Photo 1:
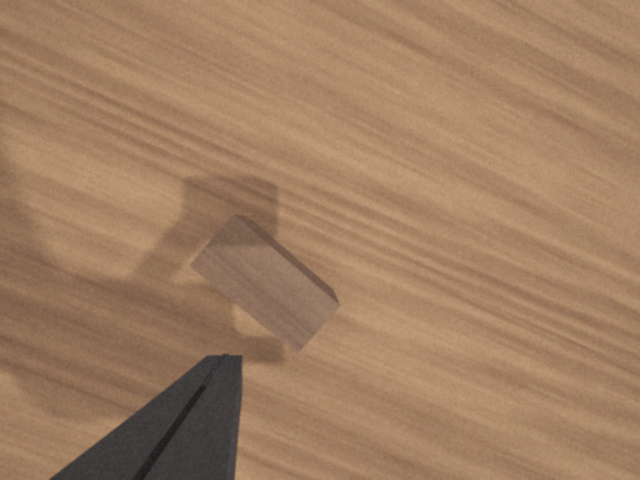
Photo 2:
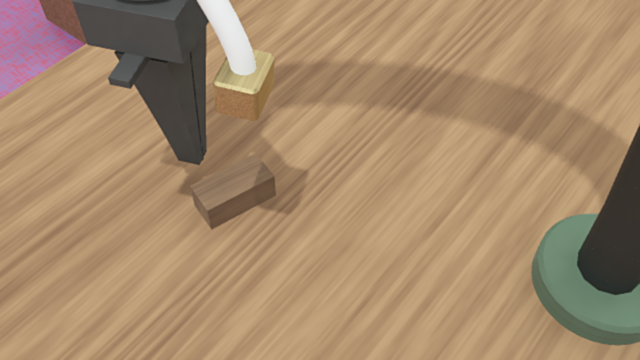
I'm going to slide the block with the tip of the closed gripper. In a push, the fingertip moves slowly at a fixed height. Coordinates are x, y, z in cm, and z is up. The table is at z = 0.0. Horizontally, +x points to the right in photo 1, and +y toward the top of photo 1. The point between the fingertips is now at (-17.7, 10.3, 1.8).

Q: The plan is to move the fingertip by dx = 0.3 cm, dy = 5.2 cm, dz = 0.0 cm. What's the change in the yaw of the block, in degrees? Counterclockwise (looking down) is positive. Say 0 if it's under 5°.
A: -37

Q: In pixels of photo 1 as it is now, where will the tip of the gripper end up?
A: (230, 245)
